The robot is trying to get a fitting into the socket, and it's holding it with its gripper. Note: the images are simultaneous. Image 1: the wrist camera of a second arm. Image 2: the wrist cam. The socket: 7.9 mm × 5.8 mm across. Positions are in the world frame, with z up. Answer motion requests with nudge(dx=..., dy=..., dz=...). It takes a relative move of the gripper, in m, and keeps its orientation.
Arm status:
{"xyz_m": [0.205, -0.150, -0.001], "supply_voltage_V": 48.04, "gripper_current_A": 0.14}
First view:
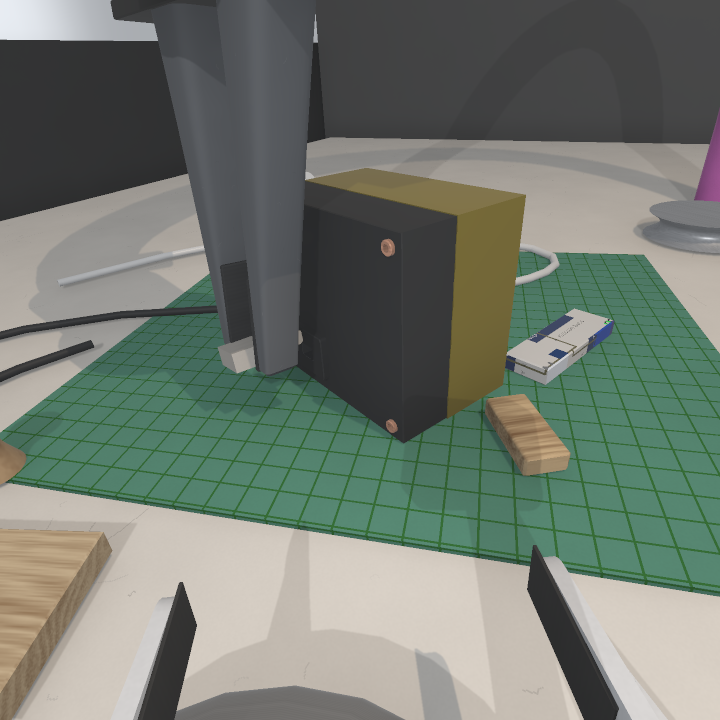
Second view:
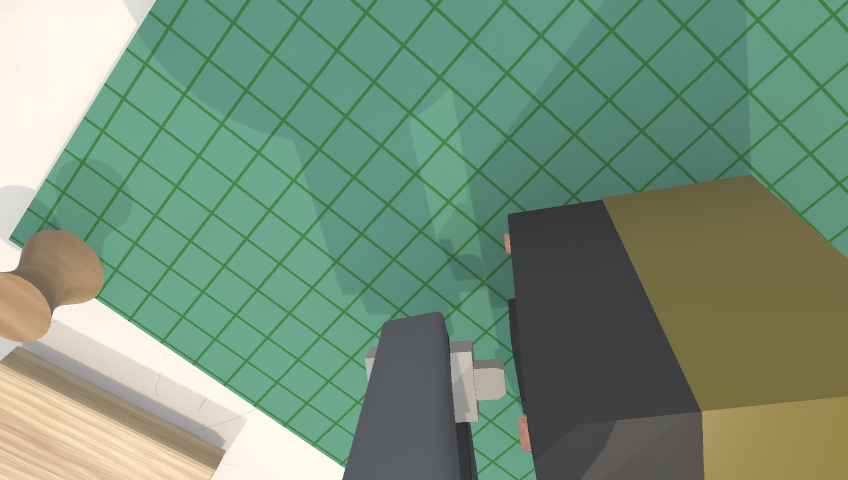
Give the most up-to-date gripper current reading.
0.14 A
